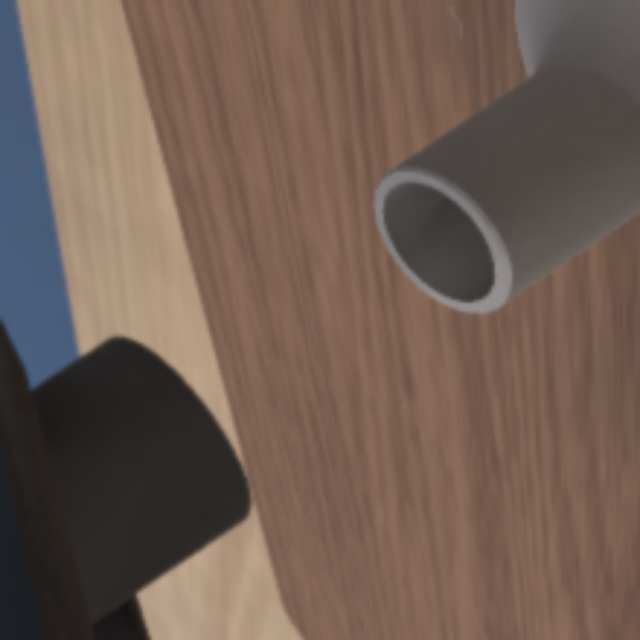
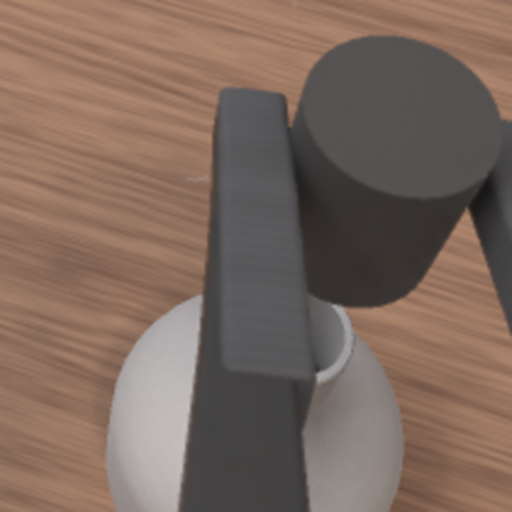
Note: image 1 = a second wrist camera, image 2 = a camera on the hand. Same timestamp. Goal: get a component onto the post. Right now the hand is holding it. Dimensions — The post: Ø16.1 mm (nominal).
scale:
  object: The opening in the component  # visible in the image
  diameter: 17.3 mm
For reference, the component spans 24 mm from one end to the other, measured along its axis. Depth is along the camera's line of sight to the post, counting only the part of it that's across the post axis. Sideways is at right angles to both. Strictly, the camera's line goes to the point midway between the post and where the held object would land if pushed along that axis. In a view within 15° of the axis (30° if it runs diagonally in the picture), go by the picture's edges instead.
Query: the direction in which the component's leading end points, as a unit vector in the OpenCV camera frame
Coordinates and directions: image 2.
[-0.08, 0.60, 0.80]

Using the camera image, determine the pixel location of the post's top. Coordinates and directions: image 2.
(299, 330)

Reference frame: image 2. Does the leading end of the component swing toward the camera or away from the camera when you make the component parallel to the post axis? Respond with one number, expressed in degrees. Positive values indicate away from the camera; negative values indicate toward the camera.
0

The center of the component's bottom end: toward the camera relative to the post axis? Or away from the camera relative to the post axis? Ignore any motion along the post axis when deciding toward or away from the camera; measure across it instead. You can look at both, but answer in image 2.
Toward

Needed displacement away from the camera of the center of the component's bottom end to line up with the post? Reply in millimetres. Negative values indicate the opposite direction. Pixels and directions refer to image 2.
1.1

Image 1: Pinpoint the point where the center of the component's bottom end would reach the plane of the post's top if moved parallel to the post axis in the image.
(446, 246)

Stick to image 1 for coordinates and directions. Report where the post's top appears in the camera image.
(436, 242)

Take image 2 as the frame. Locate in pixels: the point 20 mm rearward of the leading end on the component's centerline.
(391, 136)

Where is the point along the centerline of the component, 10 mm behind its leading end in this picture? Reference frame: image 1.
(86, 487)

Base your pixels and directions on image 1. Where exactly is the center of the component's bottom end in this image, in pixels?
(176, 427)

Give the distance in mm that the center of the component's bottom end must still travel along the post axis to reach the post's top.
30.7 mm

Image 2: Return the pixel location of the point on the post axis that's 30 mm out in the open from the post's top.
(347, 226)

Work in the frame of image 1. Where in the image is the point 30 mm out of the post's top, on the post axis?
(174, 418)

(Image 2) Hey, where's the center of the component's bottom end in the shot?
(347, 231)

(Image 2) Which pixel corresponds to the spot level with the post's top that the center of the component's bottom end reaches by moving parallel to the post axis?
(298, 338)
